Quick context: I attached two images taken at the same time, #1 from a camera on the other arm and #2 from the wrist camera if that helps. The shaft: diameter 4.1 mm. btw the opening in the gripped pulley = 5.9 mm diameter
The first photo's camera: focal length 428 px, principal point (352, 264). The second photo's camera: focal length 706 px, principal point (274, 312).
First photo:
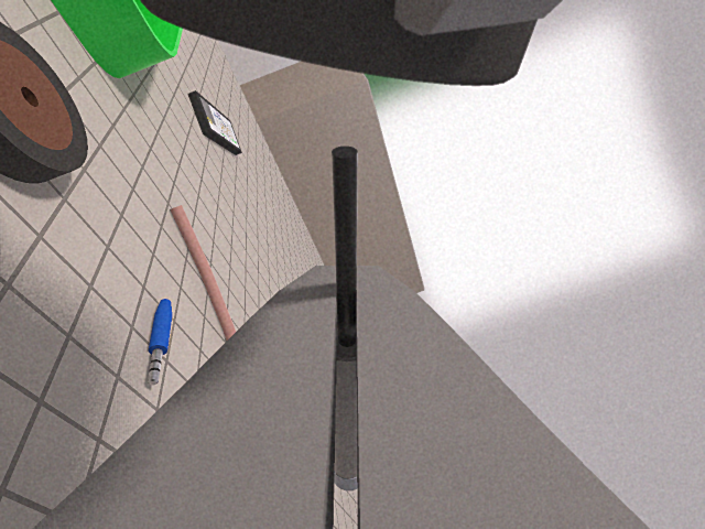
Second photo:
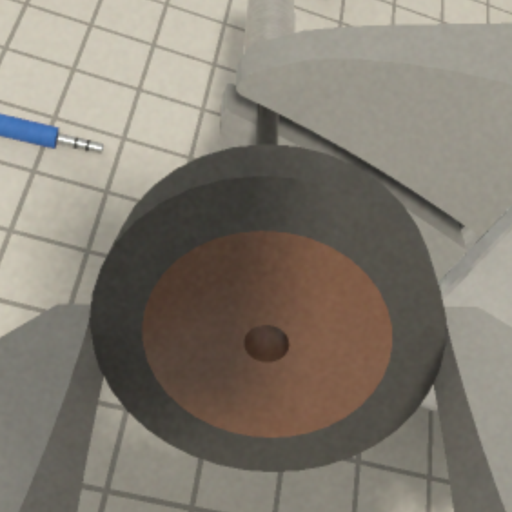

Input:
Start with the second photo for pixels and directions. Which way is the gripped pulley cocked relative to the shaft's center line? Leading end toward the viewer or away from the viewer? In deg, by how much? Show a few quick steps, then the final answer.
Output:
Leading end at (270, 297)
10 mm back along its center line: (267, 337)
If it were straight, that would be at (269, 350)
The difference has a component of 11.3 px toward the viewer
At about 5.12 px/mm, that's 11.3 / 5.12 = 2.2 mm
Its back end leans asin(2.2 / 10) = 13° that way, so its leading end points away from the viewer
=> Away, 13°
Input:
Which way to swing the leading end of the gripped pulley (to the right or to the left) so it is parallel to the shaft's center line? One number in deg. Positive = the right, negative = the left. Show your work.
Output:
Leading end at (270, 297)
10 mm back along its center line: (267, 337)
If it were straight, that would be at (269, 350)
The difference has a component of 3.0 px to the left
At about 7.6 px/mm, that's 3.0 / 7.6 = 0.4 mm
Its back end leans asin(0.4 / 10) = 2° that way, so its leading end points to the right
=> -2
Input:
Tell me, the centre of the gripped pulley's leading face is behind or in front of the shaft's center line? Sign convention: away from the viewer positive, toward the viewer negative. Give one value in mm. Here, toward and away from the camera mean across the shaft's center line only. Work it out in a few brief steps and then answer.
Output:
The second photo: leading end at (270, 297), shaft at (264, 217)
The first photo: leading end at (337, 37), shaft at (344, 151)
Let g be the gap along the axis, d the offset away from the second photo's camera, and s the offset to the right in the second photo
s ≈ 1.2 mm
In the second photo it looks 11.3 mm out along the axis: 0.61 g + 0.79 d - 0.01 s = 11.3
In the first photo it looks 14.2 mm out along the axis: 0.89 g - 0.19 d - 0.41 s = 14.2
Solving: g = 16.8 mm, d = 1.3 mm
=> 1.3
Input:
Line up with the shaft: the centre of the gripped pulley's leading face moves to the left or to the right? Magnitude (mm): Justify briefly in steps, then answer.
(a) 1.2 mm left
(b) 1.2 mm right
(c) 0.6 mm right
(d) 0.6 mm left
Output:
Leading end at (270, 297), shaft at (264, 217)
Gap along the axis ≈ 16.7 mm
Pushed straight on, it lands at (271, 224)
Its miss has a component of 7.3 px to the right
Scale that way ≈ 6.31 px/mm
Offset = 7.3 / 6.31 = 1.2 mm
=> a
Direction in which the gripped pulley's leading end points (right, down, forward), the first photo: [-0.18, 0.82, 0.55]
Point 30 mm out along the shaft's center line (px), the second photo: (260, 362)
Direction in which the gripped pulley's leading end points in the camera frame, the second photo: [0.04, -0.54, 0.84]
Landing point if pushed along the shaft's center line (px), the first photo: (339, 156)
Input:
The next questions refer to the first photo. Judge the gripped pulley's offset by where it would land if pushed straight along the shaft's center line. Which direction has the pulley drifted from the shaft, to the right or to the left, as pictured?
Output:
It has drifted to the left.
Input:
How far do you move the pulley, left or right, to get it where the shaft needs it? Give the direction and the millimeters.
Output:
0.8 mm right
